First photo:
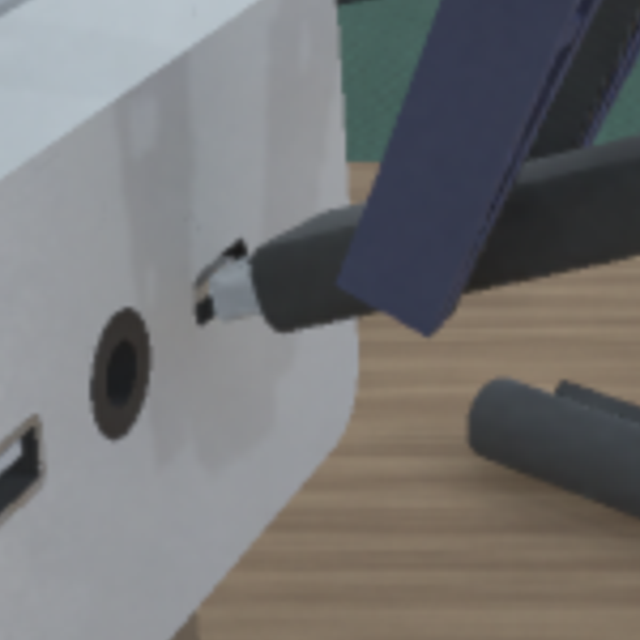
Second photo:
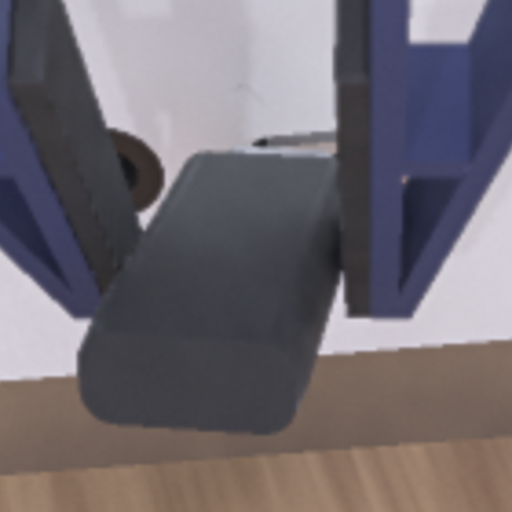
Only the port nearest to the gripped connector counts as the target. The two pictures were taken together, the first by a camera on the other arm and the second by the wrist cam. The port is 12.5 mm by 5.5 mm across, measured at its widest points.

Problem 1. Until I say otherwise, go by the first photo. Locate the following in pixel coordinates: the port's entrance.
[221, 281]
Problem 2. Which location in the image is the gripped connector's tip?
[242, 285]
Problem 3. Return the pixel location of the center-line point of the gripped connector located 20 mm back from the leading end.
[420, 244]
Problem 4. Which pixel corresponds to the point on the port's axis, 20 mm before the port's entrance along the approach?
[415, 301]
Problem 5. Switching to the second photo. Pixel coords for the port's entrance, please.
[310, 154]
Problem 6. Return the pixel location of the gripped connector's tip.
[281, 170]
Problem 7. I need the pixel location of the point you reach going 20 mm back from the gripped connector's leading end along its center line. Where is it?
[248, 244]
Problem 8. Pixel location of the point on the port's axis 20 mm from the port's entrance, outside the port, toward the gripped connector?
[306, 283]
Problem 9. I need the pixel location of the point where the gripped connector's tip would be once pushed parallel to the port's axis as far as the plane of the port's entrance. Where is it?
[283, 148]
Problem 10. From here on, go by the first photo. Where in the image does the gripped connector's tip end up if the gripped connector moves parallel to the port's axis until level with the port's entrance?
[208, 282]
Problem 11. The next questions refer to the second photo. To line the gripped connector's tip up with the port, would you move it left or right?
right
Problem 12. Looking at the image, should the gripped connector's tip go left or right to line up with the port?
right
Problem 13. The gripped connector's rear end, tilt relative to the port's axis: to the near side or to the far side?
near side
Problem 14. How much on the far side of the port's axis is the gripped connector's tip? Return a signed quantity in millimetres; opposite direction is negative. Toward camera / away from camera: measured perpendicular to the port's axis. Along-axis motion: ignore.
-0.6
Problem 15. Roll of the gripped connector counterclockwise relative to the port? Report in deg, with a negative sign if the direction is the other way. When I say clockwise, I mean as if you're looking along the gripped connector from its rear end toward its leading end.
-6
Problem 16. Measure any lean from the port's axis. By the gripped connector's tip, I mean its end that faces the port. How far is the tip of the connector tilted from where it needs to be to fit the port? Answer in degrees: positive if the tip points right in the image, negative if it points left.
+7°
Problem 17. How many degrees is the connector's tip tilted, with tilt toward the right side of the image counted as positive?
7°
